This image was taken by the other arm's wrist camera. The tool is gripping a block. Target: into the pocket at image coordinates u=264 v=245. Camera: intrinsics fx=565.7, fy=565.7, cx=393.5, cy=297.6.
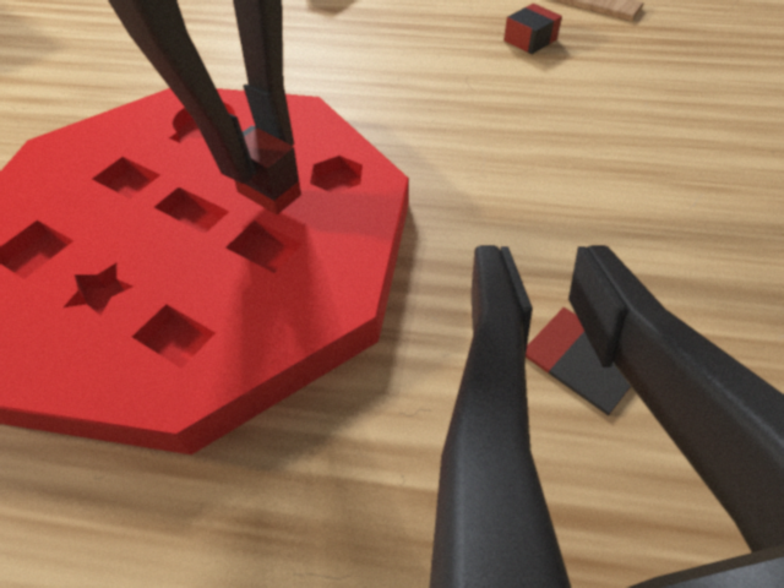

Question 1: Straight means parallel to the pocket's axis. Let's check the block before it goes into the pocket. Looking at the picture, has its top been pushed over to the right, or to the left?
Right

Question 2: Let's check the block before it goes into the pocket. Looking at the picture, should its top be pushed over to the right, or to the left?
Left

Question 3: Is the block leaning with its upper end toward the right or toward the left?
Its upper end is leaning toward the right.

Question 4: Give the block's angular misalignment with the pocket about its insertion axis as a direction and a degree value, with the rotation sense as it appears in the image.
clockwise 4 deg

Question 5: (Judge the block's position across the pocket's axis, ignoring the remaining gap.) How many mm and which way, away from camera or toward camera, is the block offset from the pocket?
18 mm away from the camera.

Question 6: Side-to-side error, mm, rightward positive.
7 mm
